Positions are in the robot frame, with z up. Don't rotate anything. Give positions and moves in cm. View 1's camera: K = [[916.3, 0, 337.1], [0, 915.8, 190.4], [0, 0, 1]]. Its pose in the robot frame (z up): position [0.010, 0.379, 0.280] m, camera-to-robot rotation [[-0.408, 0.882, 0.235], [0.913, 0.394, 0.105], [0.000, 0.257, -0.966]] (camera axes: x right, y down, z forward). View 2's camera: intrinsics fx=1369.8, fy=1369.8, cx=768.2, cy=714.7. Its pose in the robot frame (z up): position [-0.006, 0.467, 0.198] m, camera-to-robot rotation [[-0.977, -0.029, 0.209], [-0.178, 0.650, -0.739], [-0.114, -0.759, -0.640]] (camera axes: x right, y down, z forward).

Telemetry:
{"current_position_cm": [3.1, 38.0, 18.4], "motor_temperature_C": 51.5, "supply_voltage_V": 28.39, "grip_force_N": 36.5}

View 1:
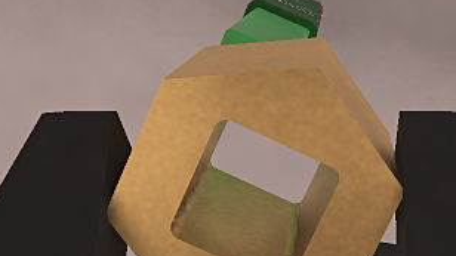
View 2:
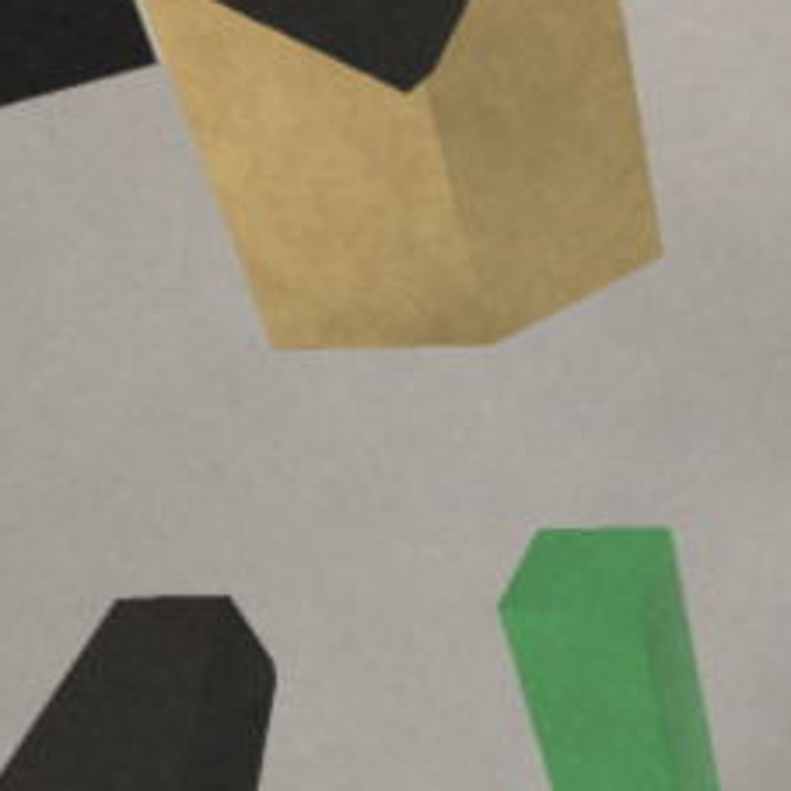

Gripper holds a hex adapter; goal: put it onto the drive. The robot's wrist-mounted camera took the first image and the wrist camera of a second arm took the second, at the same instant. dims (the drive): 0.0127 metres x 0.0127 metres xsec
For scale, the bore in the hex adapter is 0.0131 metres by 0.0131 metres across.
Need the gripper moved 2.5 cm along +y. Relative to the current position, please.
[0.0, 2.5, 0.0]
